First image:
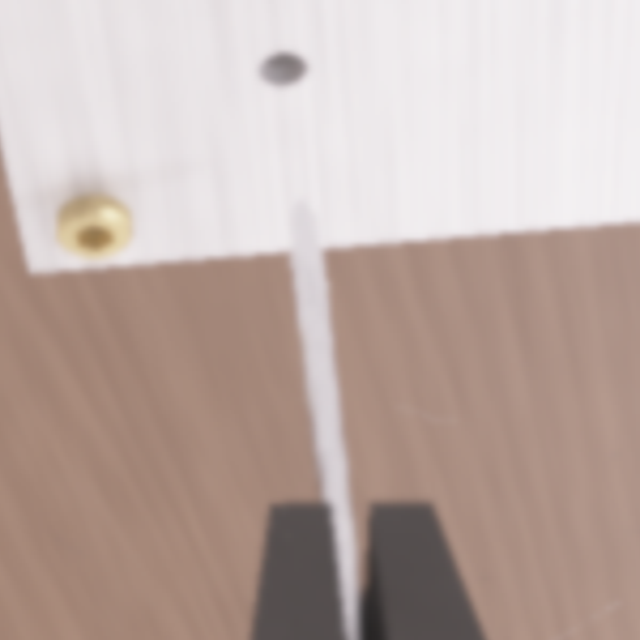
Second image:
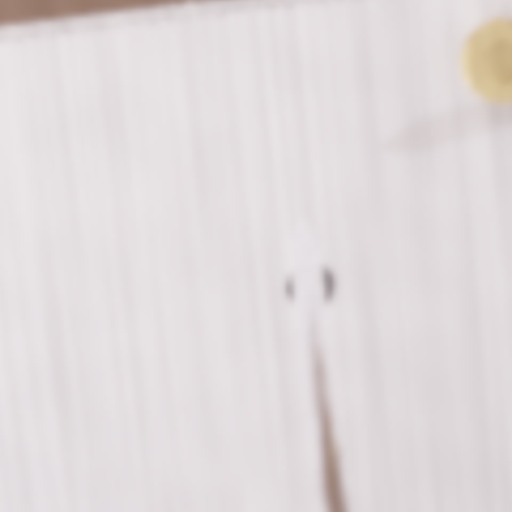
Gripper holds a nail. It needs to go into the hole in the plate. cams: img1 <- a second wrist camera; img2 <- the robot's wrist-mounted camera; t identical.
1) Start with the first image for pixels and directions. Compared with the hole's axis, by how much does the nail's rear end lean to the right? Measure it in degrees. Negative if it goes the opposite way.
+1

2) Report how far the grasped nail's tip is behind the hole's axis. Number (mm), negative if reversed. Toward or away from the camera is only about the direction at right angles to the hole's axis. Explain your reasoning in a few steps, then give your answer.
Leading end at [300, 198], hole at [283, 69]
Gap along the axis ≈ 7.1 mm
Pushed straight in, it lands at [295, 120]
Its miss has a component of 51.7 px away from the viewer
Scale that way ≈ 9.66 px/mm
Offset = 51.7 / 9.66 = 5.4 mm
Answer: +5.4

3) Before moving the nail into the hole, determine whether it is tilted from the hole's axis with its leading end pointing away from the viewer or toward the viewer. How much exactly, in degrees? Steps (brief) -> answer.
If it were straight, the nail would be seen about 50° from end-on
It's seen about 29° from end-on
Its rear end leans 50 - 29 = 21° toward the viewer, so its leading end points away from the viewer
Answer: Away, 21°
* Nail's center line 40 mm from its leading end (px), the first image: [337, 527]
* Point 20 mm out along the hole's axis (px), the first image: [296, 300]
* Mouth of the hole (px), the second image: [311, 286]
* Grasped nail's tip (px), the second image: [301, 224]
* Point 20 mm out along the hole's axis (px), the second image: [328, 327]
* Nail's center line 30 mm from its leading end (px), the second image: [328, 459]
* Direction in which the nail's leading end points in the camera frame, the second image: [0.00, -0.61, 0.79]
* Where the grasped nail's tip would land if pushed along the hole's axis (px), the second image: [295, 213]
